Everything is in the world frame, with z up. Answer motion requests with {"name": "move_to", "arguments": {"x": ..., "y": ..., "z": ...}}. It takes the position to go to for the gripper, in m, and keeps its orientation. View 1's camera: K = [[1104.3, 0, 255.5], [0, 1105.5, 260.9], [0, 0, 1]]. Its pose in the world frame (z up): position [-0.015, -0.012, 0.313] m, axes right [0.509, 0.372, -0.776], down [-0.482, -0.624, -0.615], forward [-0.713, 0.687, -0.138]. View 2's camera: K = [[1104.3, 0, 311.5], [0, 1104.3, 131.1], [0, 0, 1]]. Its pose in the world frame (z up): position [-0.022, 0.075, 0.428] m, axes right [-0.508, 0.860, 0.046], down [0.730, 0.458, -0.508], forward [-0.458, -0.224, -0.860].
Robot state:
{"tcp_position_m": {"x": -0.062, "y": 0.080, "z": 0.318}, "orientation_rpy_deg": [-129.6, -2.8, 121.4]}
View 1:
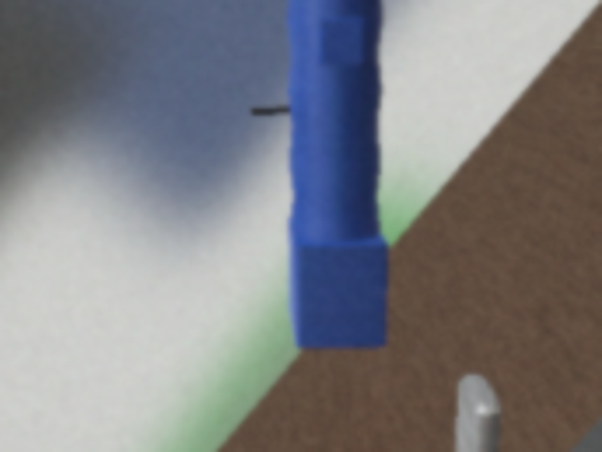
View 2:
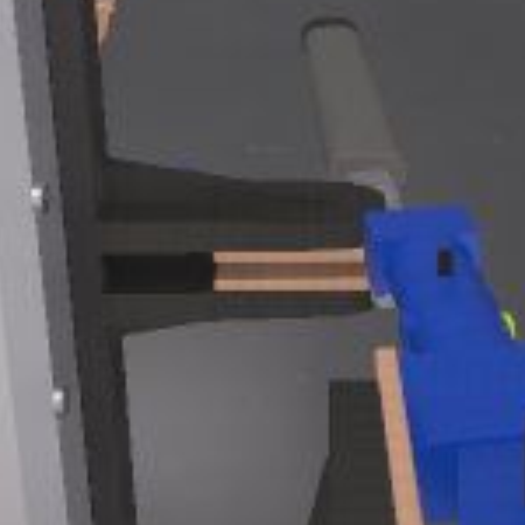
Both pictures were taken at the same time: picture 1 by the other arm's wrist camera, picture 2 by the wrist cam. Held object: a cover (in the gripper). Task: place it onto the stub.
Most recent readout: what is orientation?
[-129.6, -2.8, 121.4]
